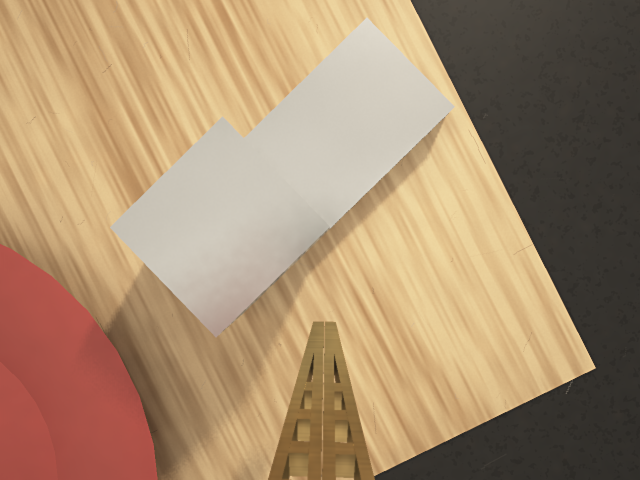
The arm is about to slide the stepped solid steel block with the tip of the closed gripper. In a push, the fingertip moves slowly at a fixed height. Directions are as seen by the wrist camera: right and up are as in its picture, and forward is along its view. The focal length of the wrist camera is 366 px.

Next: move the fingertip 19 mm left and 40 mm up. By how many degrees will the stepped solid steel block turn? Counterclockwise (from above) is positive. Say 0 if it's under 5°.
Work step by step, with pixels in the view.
The push goes from [324, 329] to [268, 212].
In the view, it goes mostly up.
The center of mass is at [267, 198]. Projected to the push's height, it's at [260, 193].
The push's line passes through the center of mass.
Pushing up, through the center of mass, slides it with almost no turn.
Answer: 0

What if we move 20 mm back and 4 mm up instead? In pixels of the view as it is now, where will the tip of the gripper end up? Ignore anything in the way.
[325, 332]

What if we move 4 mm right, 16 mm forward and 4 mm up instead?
[333, 309]

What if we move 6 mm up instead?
[324, 310]

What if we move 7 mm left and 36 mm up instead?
[305, 224]
